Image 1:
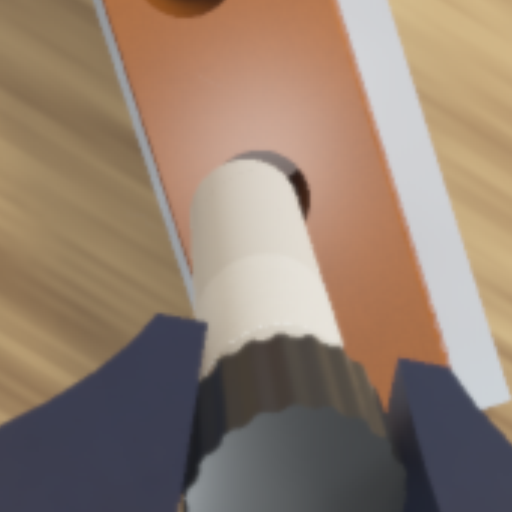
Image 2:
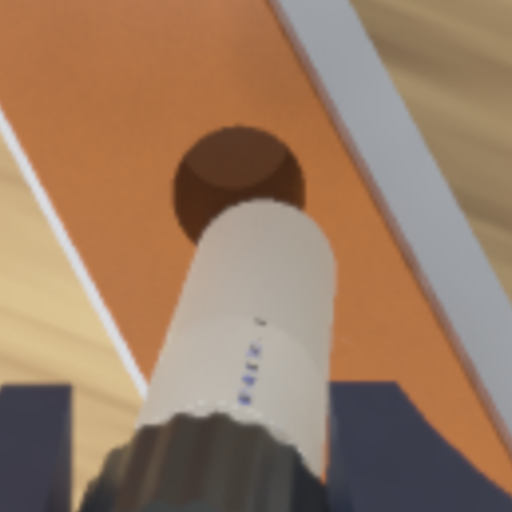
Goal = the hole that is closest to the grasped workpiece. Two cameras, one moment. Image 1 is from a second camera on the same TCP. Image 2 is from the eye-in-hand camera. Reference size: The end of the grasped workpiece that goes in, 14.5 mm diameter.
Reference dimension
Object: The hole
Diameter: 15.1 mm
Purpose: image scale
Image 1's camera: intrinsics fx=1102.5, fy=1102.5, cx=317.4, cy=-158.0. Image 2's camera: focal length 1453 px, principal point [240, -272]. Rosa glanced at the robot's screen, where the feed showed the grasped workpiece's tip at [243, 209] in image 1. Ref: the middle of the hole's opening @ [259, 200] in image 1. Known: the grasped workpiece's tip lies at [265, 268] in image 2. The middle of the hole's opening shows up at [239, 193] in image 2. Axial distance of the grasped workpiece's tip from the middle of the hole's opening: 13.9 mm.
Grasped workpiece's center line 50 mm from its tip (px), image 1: [281, 422]
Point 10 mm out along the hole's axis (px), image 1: [256, 227]
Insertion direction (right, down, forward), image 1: [-0.02, -0.05, 1.00]
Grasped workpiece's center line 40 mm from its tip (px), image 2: [225, 461]
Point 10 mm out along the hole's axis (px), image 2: [241, 221]
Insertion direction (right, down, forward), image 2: [-0.02, 0.02, 1.00]
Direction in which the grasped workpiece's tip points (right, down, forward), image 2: [0.09, 0.01, 1.00]
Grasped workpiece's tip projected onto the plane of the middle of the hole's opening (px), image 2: [260, 225]
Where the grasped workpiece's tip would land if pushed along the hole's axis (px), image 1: [248, 173]
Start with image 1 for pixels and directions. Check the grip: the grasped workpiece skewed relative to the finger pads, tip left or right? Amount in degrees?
Left, 7°
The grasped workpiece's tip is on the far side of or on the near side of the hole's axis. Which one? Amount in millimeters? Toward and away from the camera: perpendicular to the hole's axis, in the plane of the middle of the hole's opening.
Near side, 4 mm
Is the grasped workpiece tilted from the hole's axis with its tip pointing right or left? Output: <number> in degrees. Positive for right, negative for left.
-7
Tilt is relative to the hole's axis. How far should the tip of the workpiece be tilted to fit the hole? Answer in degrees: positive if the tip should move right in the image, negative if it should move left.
+7°
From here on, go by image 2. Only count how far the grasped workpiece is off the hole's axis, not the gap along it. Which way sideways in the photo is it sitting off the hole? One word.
right
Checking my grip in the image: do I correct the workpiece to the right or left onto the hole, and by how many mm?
Left, 2 mm
